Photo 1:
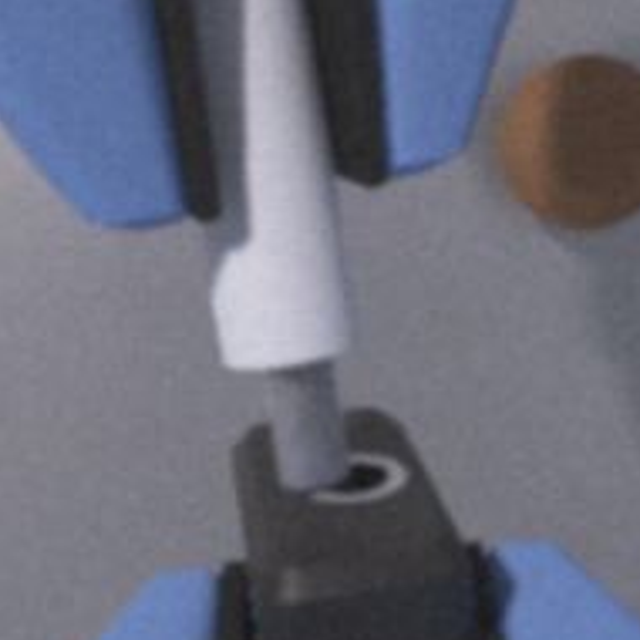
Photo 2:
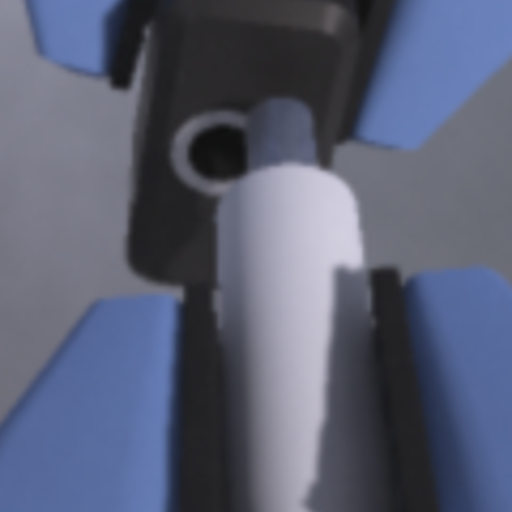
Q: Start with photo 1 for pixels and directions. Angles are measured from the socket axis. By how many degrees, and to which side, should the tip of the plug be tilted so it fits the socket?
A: 3° to the left

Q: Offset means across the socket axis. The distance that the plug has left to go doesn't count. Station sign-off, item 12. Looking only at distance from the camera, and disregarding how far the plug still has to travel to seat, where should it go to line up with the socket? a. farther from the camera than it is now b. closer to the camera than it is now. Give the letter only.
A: a

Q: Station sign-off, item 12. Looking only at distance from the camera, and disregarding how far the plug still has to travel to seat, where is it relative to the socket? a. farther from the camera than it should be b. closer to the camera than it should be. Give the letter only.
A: b

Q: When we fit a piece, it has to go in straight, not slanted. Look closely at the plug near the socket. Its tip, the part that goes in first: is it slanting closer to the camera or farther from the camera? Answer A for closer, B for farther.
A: A

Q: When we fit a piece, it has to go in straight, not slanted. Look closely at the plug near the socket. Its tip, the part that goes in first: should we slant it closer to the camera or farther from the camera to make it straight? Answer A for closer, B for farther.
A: B

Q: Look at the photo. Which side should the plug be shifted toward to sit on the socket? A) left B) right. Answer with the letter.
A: B
